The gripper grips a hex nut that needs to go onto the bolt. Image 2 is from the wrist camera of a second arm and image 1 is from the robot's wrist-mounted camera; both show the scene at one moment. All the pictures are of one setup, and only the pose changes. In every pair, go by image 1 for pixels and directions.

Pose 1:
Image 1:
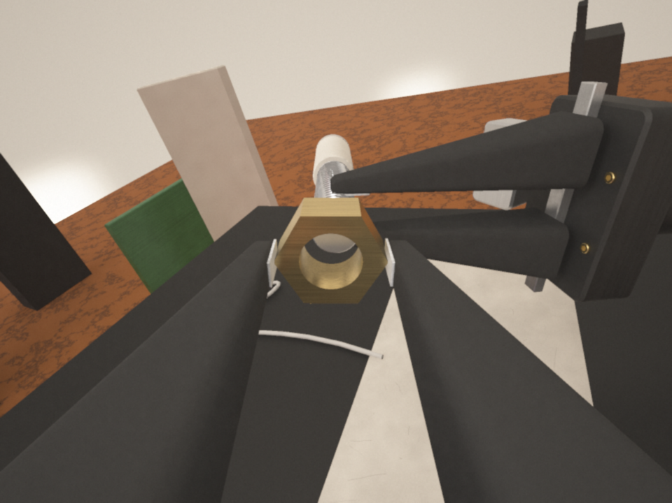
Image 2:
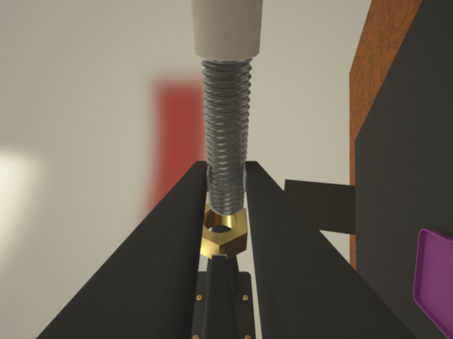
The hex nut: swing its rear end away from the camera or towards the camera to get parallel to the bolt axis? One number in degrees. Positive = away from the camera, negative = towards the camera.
0
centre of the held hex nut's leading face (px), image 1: [331, 239]
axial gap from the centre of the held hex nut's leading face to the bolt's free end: 14.4 mm

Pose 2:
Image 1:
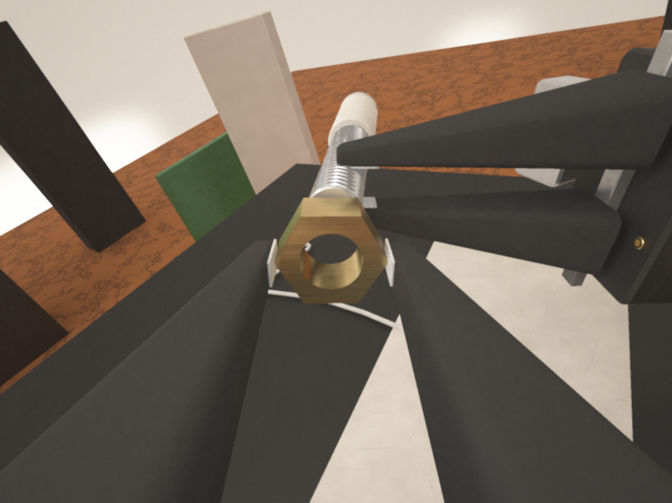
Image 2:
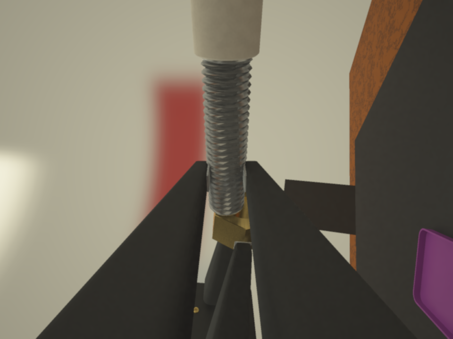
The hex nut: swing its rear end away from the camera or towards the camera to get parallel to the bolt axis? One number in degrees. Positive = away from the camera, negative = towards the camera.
8
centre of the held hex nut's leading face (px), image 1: [331, 239]
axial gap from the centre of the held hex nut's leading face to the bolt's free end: 3.1 mm

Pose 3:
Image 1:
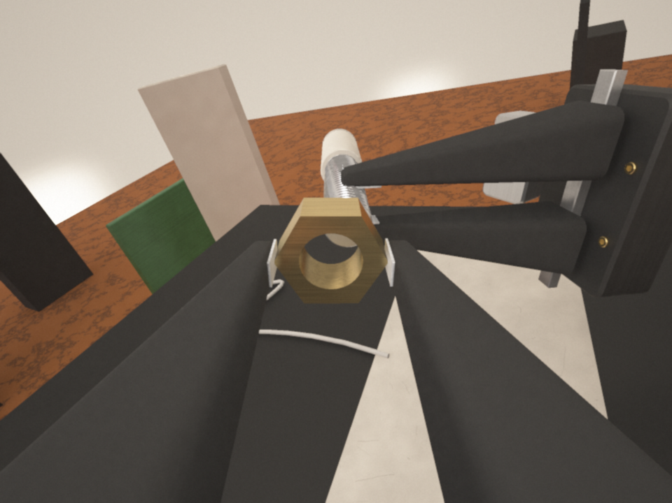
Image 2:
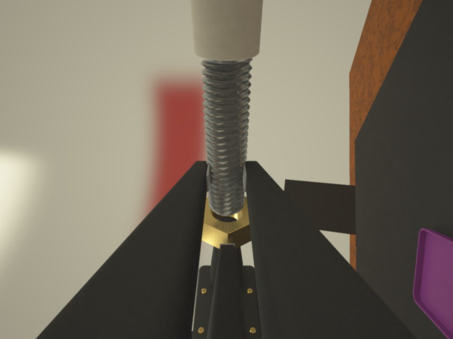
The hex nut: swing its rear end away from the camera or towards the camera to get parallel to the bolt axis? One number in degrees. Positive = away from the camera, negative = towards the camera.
0
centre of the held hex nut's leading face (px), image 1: [331, 239]
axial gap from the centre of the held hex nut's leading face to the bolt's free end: 10.9 mm

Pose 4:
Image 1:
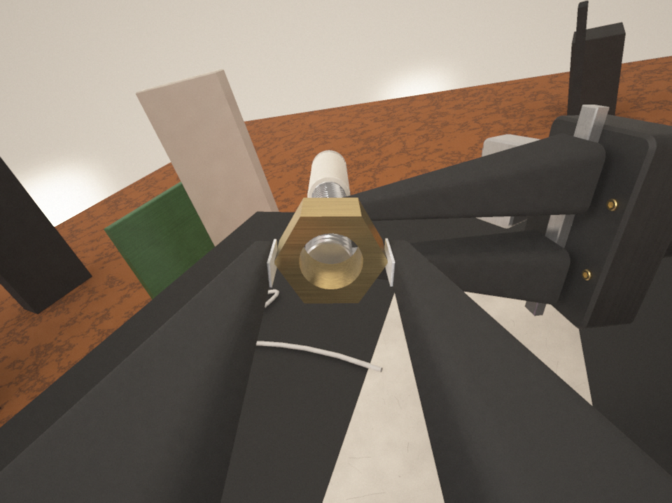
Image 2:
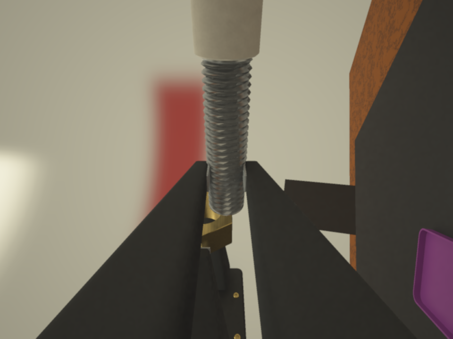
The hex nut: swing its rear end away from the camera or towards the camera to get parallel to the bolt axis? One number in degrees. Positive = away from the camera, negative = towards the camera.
0
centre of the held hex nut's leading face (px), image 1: [331, 239]
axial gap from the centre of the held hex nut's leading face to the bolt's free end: 4.1 mm

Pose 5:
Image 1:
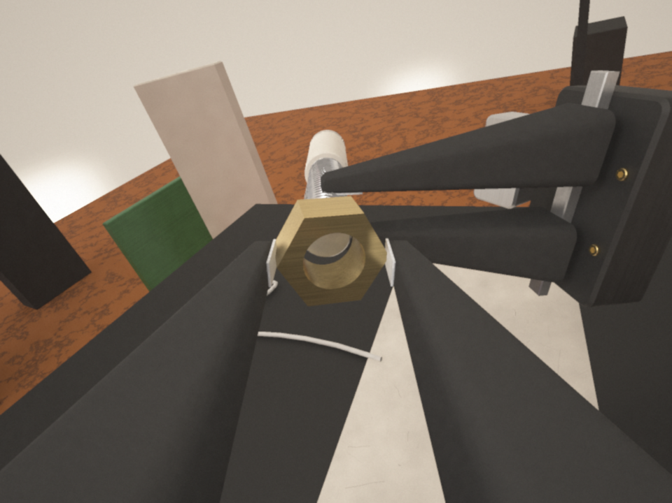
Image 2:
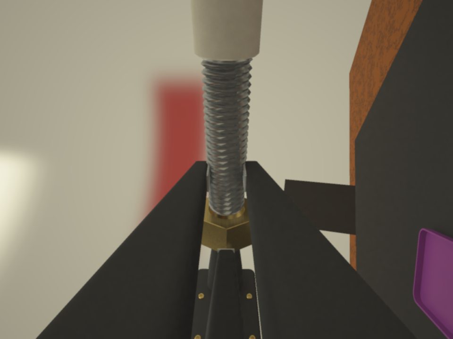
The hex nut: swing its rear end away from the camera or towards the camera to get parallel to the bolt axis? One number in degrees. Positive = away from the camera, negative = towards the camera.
1
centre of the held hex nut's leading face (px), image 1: [325, 239]
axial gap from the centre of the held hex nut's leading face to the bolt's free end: 3.7 mm
